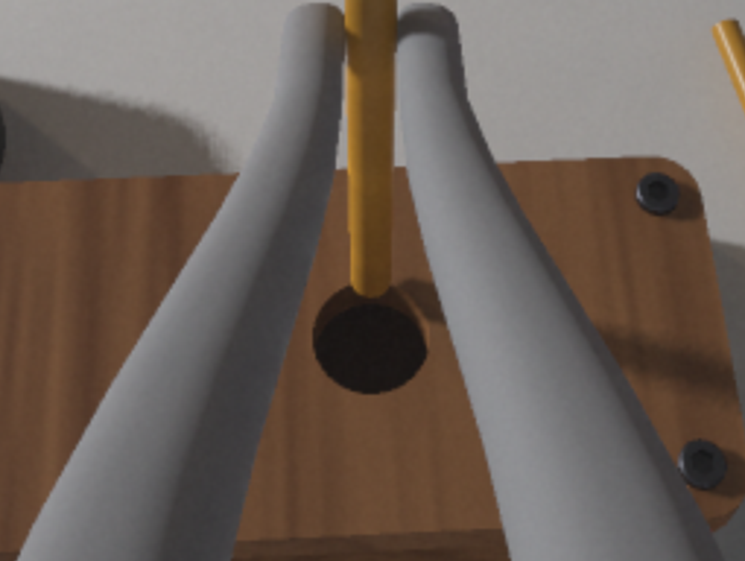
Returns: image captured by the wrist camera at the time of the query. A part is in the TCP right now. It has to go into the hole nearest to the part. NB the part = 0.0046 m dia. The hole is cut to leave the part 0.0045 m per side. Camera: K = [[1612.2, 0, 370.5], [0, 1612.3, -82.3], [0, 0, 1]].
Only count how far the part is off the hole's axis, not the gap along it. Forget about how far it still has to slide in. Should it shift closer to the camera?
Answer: Yes
